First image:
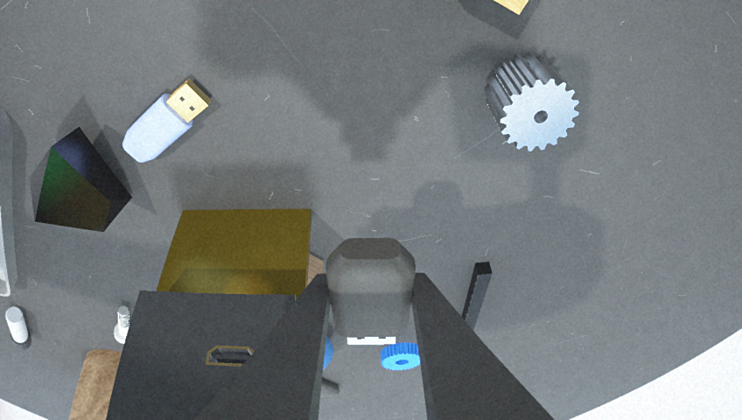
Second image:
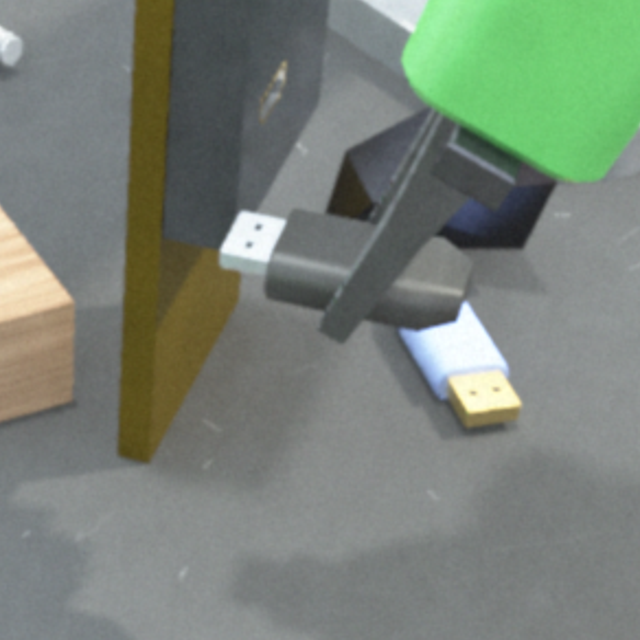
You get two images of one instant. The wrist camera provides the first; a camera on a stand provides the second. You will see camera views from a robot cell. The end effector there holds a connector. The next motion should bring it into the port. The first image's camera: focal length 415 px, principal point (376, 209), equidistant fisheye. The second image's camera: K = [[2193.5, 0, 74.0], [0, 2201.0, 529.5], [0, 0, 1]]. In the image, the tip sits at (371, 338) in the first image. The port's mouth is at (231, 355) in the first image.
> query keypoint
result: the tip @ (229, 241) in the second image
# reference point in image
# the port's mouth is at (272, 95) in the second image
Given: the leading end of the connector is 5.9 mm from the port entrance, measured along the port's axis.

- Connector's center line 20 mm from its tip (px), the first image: (371, 302)
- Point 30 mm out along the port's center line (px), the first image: (203, 306)
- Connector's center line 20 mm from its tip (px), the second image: (339, 265)
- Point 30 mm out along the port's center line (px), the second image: (426, 127)
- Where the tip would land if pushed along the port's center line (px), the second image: (197, 234)
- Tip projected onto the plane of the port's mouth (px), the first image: (370, 346)
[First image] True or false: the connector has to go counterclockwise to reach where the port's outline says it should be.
True.
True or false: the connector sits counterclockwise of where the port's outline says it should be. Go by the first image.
False.
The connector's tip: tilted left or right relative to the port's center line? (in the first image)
Right
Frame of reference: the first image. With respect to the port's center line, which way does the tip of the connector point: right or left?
Right
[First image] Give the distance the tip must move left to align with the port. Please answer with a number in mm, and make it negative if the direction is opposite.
44
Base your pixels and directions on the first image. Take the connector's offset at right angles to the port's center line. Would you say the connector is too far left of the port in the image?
No
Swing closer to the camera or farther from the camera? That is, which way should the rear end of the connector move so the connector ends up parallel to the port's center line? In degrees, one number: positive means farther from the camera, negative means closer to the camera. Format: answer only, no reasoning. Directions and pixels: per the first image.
-1
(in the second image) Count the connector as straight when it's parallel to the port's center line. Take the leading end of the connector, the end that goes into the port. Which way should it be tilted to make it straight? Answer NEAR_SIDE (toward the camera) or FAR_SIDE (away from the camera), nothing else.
FAR_SIDE
